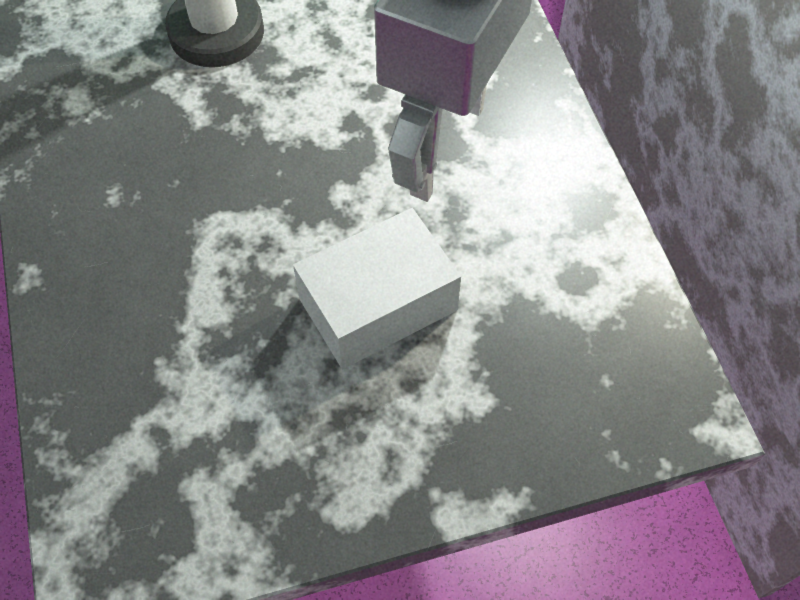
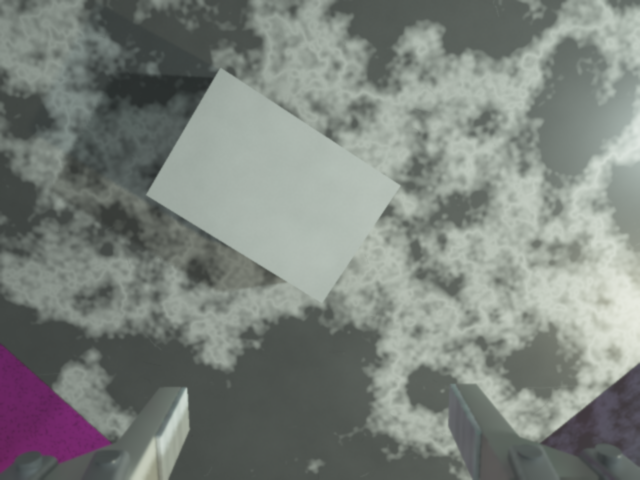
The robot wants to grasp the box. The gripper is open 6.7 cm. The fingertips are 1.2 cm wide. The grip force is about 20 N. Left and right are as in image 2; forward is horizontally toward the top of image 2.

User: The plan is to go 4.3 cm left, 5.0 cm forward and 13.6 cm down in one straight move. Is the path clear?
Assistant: Yes.
